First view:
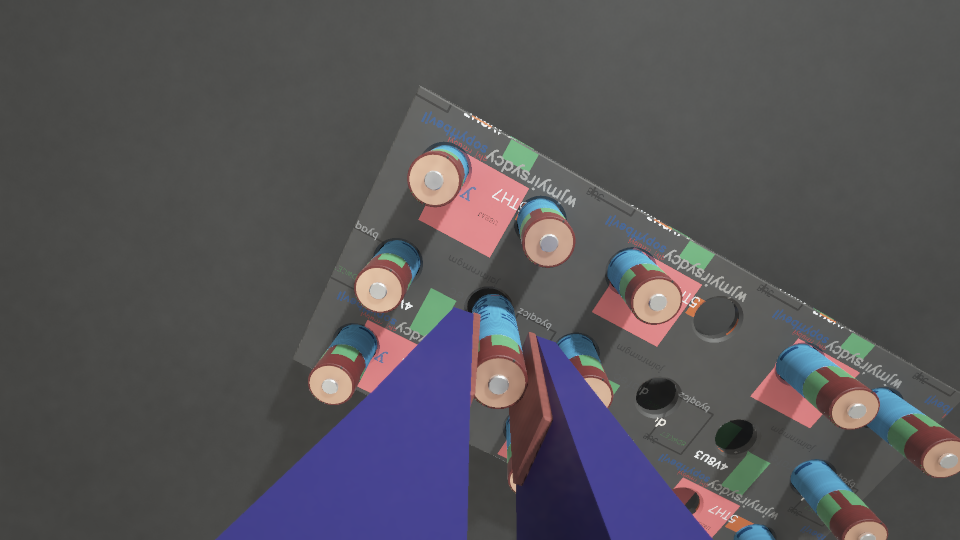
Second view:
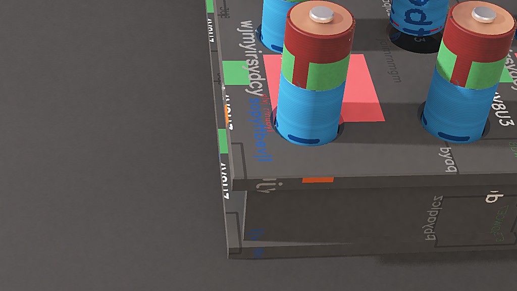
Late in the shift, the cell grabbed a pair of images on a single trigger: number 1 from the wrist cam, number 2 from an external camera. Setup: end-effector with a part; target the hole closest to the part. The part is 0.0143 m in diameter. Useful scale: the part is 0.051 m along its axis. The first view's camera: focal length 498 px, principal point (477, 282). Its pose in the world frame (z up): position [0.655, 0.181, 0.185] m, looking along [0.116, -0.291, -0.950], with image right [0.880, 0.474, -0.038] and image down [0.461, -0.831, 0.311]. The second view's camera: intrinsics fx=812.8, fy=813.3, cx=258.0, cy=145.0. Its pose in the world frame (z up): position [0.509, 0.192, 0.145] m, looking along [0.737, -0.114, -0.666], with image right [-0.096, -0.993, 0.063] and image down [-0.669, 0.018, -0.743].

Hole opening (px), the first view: (488, 309)
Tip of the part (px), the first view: (493, 314)
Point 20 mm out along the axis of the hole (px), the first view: (487, 333)
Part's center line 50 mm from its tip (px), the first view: (498, 383)
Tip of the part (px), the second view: (416, 21)
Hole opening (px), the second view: (417, 34)
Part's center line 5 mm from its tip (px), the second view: (419, 5)
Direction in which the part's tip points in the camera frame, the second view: [-0.01, 0.75, 0.66]
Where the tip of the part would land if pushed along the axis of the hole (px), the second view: (414, 31)
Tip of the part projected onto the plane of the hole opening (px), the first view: (493, 310)
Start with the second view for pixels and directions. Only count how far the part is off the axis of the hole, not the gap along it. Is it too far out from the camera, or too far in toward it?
Too far out from the camera, 1.2 mm.
